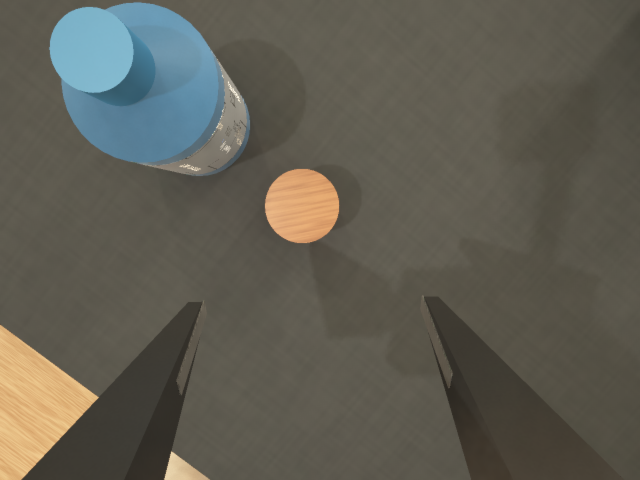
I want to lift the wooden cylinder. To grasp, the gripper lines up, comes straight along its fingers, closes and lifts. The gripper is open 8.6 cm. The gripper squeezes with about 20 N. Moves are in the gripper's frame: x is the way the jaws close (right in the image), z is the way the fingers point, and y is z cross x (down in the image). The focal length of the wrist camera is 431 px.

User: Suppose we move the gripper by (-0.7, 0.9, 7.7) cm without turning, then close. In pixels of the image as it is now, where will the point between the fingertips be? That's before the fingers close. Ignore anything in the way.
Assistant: (300, 232)

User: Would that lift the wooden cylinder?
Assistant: No.
